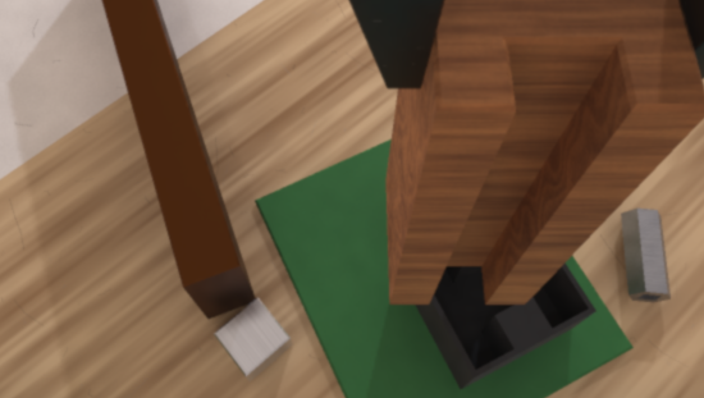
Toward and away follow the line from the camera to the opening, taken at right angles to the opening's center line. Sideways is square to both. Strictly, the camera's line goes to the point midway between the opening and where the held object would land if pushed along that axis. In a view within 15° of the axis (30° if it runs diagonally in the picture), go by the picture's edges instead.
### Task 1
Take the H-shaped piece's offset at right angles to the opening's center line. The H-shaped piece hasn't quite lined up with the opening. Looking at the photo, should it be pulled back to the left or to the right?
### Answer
It should be pulled back to the right.
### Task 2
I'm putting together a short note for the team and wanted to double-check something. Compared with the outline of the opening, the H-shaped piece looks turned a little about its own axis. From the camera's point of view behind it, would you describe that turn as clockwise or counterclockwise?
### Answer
Clockwise
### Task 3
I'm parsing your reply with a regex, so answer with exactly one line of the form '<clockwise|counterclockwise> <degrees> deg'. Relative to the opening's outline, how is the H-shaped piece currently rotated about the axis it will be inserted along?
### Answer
clockwise 26 deg
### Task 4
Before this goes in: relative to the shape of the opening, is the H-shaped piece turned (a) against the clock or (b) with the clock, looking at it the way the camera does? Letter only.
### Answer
b
